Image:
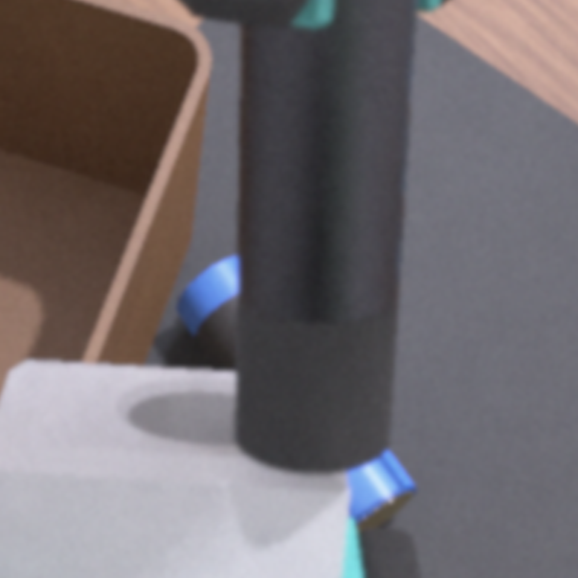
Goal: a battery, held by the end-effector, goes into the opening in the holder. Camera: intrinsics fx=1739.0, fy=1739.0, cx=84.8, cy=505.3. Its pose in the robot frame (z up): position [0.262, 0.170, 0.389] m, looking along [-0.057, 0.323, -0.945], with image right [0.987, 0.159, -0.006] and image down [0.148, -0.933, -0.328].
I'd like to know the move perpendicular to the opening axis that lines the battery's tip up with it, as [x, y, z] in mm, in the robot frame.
[-9.8, 5.1, -6.5]
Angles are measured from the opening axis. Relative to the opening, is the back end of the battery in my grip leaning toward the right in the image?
No
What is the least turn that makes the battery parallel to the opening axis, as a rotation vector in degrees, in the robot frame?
[-5, 2, -2]
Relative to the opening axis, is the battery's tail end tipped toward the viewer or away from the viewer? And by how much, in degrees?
5 degrees toward
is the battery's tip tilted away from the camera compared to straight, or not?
yes
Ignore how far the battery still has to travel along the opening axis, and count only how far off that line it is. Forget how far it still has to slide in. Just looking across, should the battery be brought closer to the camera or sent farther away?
farther away
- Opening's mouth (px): (208, 410)
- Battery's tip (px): (311, 441)
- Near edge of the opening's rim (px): (204, 440)
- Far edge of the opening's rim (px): (213, 382)
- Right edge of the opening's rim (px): (290, 416)
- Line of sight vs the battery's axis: 63 degrees
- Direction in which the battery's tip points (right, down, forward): [0.03, 0.88, 0.48]
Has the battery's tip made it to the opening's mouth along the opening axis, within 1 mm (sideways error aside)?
Yes
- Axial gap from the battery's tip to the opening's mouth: 1 mm
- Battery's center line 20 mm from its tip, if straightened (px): (331, 230)
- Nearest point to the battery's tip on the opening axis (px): (209, 402)
